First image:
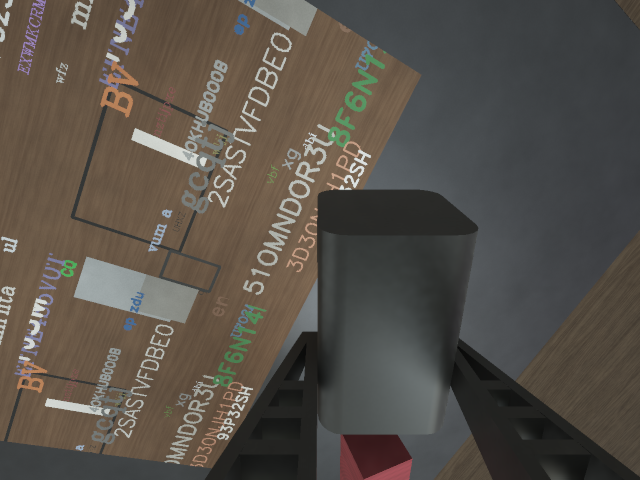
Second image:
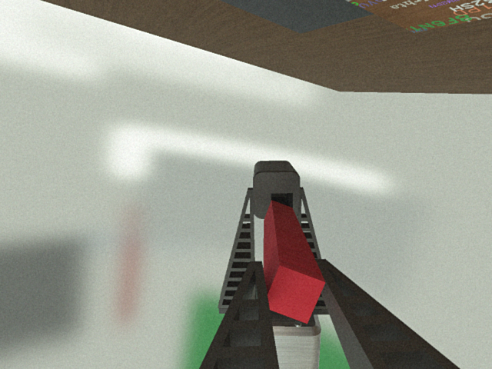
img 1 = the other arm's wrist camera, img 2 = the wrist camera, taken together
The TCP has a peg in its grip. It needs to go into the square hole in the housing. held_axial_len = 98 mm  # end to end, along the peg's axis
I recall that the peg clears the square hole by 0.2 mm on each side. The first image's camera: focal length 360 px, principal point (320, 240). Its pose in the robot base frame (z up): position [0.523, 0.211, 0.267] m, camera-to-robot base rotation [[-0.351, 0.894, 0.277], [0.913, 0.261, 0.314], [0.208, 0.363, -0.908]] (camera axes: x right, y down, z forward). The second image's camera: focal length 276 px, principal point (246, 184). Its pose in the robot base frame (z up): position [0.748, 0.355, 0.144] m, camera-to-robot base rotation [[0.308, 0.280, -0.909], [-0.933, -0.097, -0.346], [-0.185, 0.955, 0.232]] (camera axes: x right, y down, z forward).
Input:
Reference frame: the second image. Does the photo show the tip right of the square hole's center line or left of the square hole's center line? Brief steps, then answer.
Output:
Tip at (278, 214), square hole at (282, 203)
Gap along the axis ≈ 12.6 mm
Pushed straight in, it lands at (276, 208)
Its miss has a component of 6.1 px left
Scale that way ≈ 1.45 px/mm
Offset = 6.1 / 1.45 = 4.2 mm
Answer: Left
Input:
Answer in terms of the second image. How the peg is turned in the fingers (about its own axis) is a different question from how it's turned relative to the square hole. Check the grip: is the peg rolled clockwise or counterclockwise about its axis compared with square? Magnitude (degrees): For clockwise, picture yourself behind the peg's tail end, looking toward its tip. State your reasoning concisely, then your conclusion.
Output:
Across its tip, its midline runs from (267, 210) to (288, 218)
Square in the fingers, that would run from (266, 214) to (289, 214)
So it's rolled about 21° clockwise
Answer: Clockwise, 21 degrees
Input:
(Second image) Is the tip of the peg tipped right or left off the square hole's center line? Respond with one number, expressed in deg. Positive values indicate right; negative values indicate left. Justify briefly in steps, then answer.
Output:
Tip at (278, 214)
50 mm back along its center line: (283, 240)
If it were straight, that would be at (284, 248)
The difference has a component of 0.1 px right
At about 2.12 px/mm, that's 0.1 / 2.12 = 0.0 mm
Its tail end leans asin(0.0 / 50) = 0° that way
Answer: 0
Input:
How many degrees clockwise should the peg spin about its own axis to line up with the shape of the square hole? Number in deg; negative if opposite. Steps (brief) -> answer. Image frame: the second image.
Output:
Across its tip, its midline runs from (267, 210) to (288, 218)
Matched to the square hole, that would run from (266, 214) to (289, 214)
So it's rolled about 21° clockwise
Answer: -21
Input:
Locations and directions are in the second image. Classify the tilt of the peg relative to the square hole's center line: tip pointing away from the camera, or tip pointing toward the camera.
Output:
Away
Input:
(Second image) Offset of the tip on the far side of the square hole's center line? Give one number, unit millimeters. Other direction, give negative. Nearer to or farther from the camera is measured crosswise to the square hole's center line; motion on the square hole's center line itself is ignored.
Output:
2.5
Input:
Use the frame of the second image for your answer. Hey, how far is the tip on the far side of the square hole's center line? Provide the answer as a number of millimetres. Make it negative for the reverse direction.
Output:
2.5
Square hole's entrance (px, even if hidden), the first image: (363, 400)
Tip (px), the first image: (375, 444)
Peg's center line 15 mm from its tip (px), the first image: (372, 476)
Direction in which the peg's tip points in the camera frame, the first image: [-0.02, -0.89, -0.45]
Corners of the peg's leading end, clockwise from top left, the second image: (271, 200), (292, 207), (284, 228), (263, 220)
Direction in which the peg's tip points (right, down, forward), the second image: [0.07, -0.14, 0.99]
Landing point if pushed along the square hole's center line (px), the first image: (377, 410)
